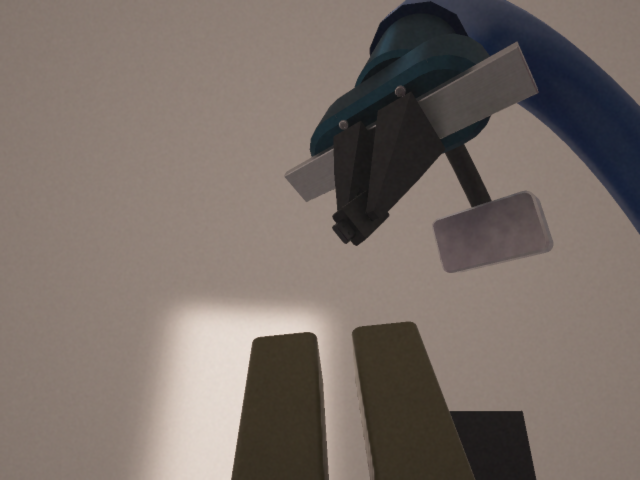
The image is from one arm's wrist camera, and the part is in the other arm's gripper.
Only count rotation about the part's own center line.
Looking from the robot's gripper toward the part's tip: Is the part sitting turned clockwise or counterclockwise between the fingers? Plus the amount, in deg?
Clockwise, 14°

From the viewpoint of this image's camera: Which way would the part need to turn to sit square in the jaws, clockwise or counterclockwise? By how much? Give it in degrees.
Clockwise, 14°

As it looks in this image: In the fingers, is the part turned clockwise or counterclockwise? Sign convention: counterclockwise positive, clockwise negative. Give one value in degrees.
14

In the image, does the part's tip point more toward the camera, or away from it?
Toward

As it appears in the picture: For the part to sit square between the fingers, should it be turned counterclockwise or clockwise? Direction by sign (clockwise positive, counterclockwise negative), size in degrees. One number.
14
